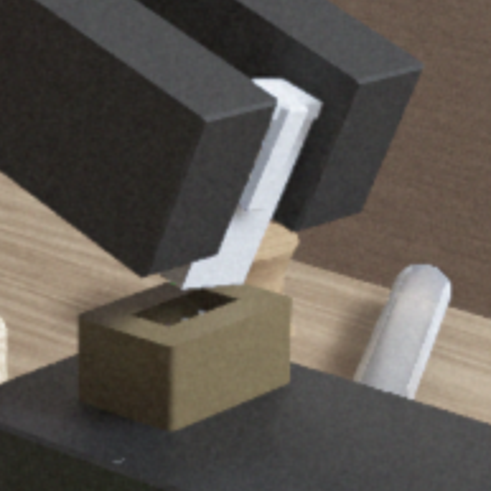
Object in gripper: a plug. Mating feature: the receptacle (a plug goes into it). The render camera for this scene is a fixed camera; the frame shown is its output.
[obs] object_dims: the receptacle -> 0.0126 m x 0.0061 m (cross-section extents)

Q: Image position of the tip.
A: [195, 276]
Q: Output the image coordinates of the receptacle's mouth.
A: [185, 307]
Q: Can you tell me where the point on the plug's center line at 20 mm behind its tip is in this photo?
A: [260, 121]
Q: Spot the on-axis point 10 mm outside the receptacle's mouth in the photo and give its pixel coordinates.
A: [186, 225]
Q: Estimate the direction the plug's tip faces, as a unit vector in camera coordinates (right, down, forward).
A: [-0.31, 0.83, 0.47]
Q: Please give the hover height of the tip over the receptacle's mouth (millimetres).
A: 3.3 mm
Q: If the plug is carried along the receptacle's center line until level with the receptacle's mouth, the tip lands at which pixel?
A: [194, 303]
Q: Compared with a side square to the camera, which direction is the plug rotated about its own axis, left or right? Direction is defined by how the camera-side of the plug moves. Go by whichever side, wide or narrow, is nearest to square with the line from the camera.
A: Left
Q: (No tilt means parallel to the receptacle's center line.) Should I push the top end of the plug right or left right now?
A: Left
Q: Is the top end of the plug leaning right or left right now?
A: Right
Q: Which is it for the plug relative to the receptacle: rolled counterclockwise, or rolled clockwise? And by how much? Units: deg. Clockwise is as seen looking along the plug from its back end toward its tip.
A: Counterclockwise, 2°
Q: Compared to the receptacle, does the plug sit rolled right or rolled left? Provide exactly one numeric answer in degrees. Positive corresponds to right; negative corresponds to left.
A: 2
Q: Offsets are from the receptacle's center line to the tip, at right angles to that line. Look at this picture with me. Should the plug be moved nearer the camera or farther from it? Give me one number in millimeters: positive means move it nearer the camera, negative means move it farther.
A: +1.4 mm
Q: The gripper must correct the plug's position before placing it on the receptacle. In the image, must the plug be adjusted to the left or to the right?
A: To the left
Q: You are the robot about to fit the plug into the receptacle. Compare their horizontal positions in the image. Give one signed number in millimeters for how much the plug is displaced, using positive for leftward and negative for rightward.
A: -1.1 mm
